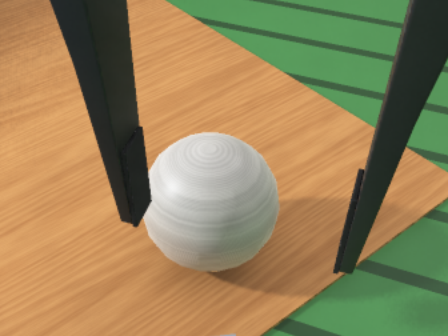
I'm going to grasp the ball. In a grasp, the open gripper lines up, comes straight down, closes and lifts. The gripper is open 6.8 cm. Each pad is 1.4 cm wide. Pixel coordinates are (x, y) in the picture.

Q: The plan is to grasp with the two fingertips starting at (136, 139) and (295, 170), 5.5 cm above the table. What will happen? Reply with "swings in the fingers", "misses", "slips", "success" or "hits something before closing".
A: slips
